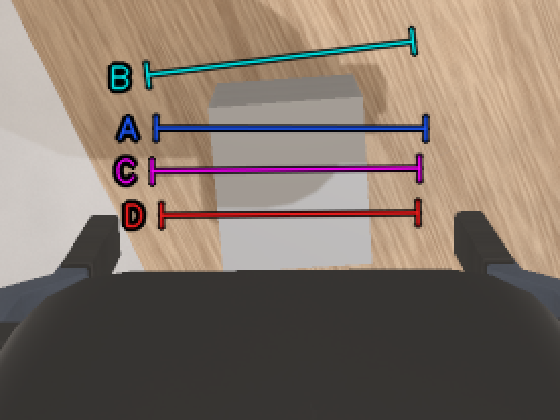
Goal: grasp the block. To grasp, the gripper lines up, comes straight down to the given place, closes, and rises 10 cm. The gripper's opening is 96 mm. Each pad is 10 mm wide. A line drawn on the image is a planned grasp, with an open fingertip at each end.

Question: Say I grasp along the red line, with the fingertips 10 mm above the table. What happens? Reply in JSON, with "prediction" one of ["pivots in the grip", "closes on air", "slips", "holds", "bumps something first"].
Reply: {"prediction": "holds"}
